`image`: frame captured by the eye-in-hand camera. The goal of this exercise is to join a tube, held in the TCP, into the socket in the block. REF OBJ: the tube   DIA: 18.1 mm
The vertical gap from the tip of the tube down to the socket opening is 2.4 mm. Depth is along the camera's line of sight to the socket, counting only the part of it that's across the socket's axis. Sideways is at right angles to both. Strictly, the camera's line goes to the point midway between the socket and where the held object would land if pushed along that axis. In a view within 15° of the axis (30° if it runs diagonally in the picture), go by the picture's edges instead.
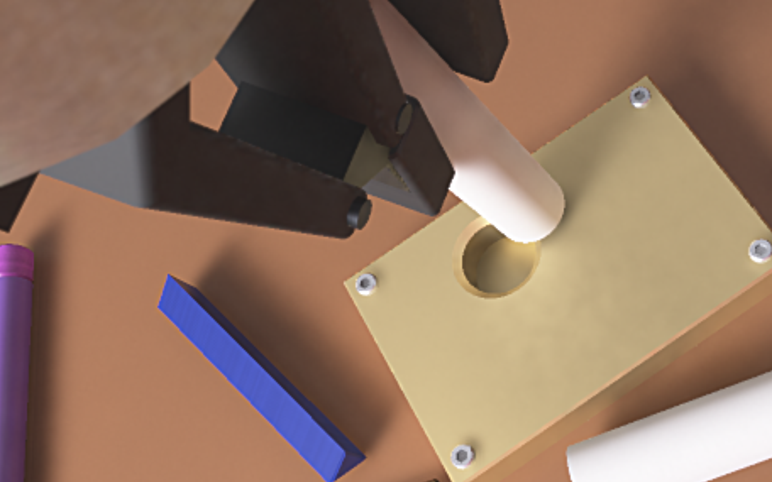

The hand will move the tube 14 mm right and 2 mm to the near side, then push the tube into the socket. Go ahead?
No. That move goes the wrong way. Tilt the tube's tail end 5.0 deg right, pivoting on its leading end. Move the tube 14 mm left and 2 mm to the near side. Then slide it straight in.
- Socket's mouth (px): (496, 254)
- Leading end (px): (530, 208)
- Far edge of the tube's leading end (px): (509, 184)
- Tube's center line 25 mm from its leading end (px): (485, 165)
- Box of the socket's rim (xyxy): [459, 218, 533, 291]
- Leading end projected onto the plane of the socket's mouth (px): (533, 212)
